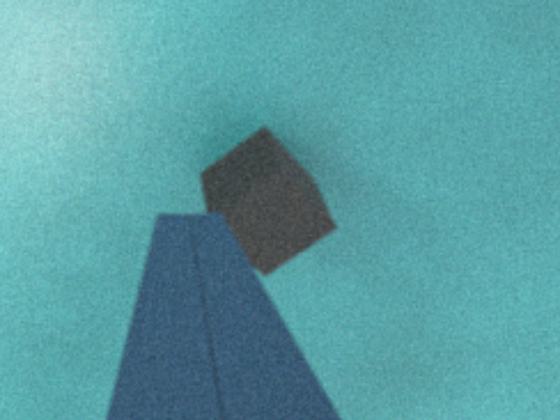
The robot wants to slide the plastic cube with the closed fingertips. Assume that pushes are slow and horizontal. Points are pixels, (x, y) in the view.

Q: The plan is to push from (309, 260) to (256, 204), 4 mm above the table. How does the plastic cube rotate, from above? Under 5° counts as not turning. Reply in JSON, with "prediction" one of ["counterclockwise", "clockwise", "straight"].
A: {"prediction": "clockwise"}
